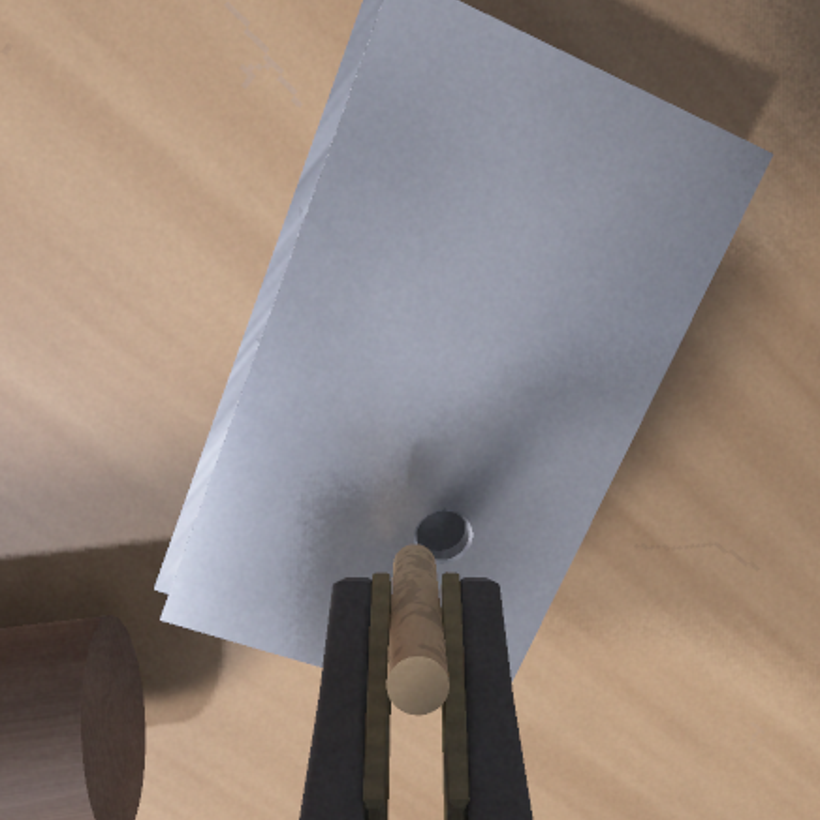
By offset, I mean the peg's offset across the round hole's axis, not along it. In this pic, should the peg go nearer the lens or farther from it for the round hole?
Nearer
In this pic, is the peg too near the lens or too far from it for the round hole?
Too far
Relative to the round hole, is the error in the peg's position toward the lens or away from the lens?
Away from the lens
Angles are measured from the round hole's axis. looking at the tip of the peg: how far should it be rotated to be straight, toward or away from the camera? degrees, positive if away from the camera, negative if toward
-10°
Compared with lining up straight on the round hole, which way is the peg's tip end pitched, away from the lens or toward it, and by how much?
Away from the lens, 10°
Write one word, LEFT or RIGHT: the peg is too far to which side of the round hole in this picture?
LEFT
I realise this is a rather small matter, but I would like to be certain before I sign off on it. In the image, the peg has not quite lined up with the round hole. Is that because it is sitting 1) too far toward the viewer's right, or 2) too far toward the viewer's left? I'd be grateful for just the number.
2
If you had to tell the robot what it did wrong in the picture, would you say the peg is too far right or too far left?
I'd say it's too far left.
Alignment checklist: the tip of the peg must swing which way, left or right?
left
